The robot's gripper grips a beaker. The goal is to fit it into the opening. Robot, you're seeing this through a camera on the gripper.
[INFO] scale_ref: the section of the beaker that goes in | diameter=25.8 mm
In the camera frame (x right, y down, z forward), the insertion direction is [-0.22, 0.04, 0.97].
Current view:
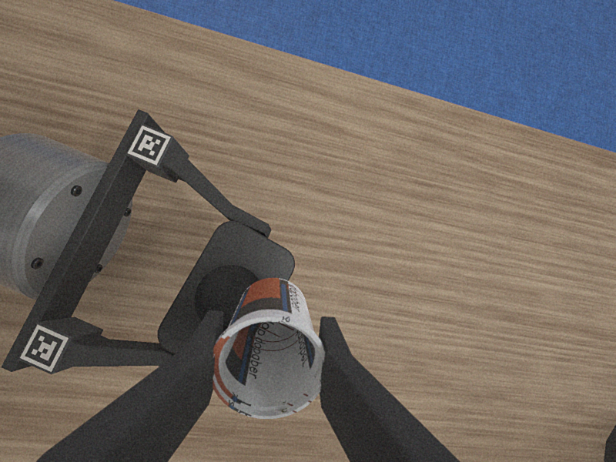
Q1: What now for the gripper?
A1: Tilt the beaker's rear end 9° to the right and 18° toward the top of the picture, pivoting on its leading end. Shift the beaker 16.0 mm to the left. Then push it straight in.
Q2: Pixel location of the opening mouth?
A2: (230, 299)
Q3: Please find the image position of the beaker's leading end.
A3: (273, 308)
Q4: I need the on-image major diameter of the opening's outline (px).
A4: 71 px
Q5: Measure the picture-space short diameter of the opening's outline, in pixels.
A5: 68 px
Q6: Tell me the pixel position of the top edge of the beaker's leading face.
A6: (272, 277)
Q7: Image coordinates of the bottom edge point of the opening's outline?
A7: (229, 333)
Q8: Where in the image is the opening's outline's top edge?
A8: (230, 264)
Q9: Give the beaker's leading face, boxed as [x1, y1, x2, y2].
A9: [239, 278, 306, 338]
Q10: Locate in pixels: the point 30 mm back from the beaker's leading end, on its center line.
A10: (269, 356)
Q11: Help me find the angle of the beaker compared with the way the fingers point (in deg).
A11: 0°
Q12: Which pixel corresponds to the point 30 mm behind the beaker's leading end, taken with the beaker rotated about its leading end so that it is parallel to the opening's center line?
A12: (285, 326)
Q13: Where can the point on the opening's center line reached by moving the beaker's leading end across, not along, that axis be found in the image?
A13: (230, 310)
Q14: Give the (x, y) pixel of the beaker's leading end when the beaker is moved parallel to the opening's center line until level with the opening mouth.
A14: (265, 298)
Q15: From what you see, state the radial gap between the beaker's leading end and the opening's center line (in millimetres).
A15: 16.0 mm
